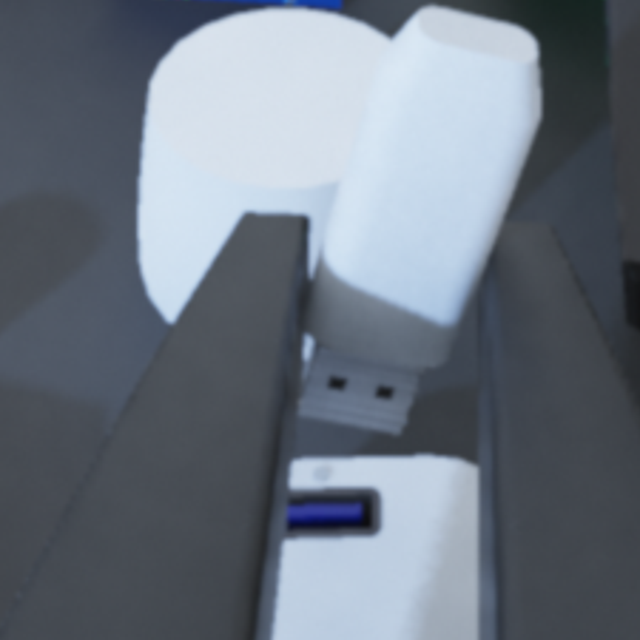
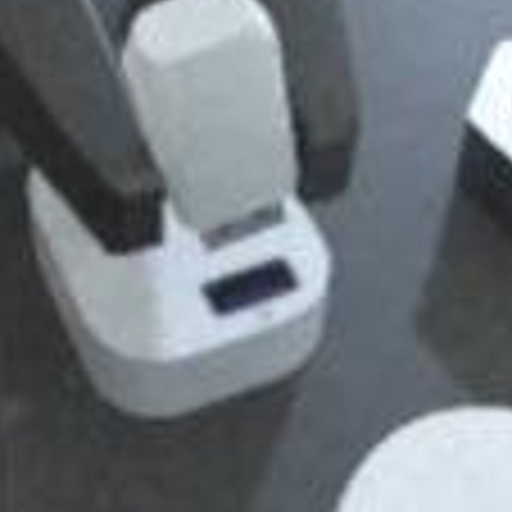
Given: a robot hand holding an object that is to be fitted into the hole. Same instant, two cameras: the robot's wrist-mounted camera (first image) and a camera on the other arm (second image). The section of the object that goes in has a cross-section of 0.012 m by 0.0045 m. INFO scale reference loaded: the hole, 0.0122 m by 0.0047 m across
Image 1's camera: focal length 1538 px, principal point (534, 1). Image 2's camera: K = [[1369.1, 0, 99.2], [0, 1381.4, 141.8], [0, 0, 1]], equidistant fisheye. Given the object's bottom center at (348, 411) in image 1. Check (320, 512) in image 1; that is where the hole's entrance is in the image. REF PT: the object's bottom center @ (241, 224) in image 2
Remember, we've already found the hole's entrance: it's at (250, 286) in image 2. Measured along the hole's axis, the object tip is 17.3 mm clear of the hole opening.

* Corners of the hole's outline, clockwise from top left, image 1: (268, 496), (372, 494), (373, 529), (267, 532)
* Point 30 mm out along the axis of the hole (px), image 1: (325, 346)
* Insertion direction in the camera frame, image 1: [-0.10, 0.79, 0.61]
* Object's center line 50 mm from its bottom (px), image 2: (191, 22)
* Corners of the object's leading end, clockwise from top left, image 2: (195, 227), (276, 194), (288, 222), (206, 255)
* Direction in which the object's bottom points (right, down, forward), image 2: [0.19, 0.47, 0.86]
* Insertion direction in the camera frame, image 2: [0.04, 0.67, 0.74]
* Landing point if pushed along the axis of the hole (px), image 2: (237, 299)
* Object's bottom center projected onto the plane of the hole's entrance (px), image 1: (344, 503)
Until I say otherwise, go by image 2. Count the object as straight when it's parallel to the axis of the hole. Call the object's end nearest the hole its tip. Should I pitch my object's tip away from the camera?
No.
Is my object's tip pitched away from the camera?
Yes.
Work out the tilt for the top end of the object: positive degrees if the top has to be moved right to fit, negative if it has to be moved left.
+7°
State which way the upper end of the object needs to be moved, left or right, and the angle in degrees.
Right, 7 degrees
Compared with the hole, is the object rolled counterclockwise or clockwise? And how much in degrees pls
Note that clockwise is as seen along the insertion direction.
Clockwise, 4°
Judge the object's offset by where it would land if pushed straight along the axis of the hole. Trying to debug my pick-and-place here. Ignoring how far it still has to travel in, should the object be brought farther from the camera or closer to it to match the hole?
Farther
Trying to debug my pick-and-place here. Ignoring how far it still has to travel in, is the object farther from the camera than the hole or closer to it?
Closer
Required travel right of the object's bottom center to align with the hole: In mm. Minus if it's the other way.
1.9
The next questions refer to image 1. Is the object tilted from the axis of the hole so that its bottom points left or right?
Left
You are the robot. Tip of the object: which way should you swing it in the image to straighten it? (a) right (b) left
a
